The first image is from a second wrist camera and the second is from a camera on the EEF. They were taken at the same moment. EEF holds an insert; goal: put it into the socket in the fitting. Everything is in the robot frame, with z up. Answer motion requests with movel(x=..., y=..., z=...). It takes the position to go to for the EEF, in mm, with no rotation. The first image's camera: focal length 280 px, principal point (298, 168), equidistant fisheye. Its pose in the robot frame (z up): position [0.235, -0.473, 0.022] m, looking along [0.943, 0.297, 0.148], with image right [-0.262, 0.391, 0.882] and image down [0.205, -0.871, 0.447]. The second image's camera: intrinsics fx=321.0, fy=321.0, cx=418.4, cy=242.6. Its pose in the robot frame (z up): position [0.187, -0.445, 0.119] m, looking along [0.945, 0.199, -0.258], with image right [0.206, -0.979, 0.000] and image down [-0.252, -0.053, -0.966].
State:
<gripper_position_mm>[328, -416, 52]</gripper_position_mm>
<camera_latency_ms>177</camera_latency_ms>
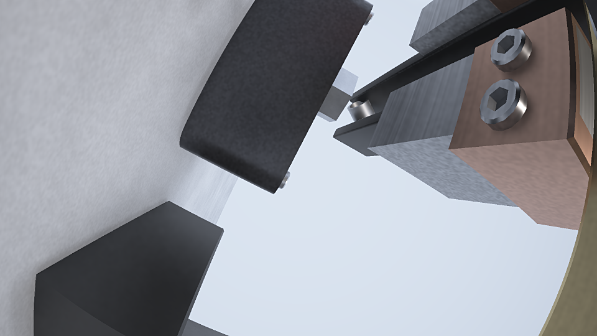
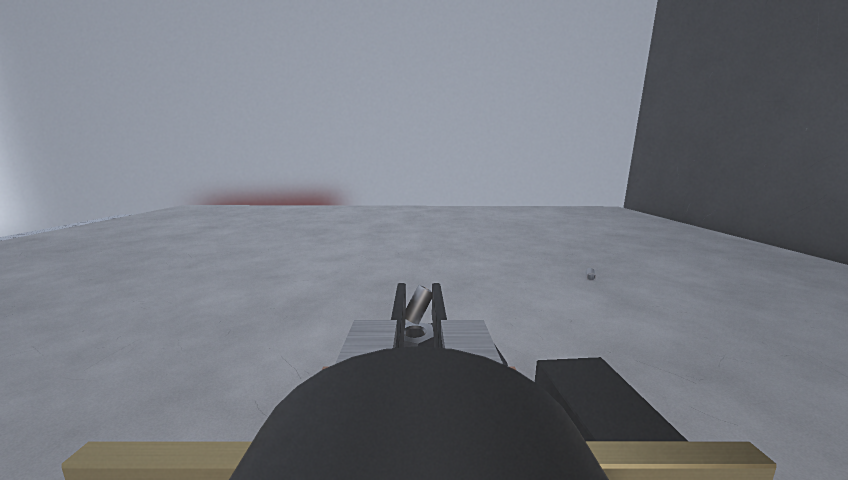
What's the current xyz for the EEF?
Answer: [328, -416, 52]
